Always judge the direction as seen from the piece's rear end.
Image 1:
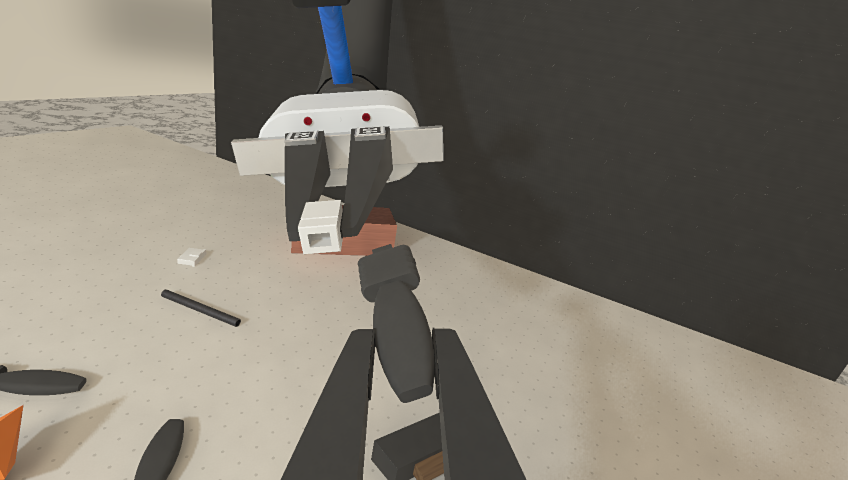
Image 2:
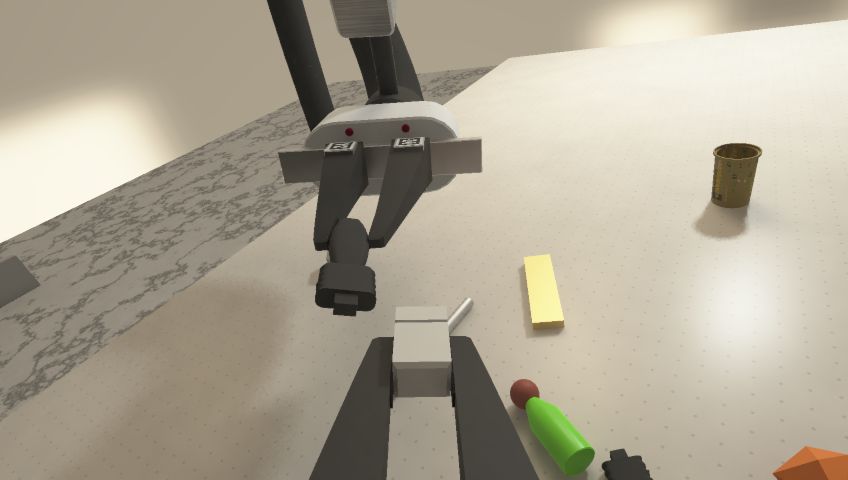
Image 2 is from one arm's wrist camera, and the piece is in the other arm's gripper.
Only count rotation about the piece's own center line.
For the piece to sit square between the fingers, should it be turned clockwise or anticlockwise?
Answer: clockwise
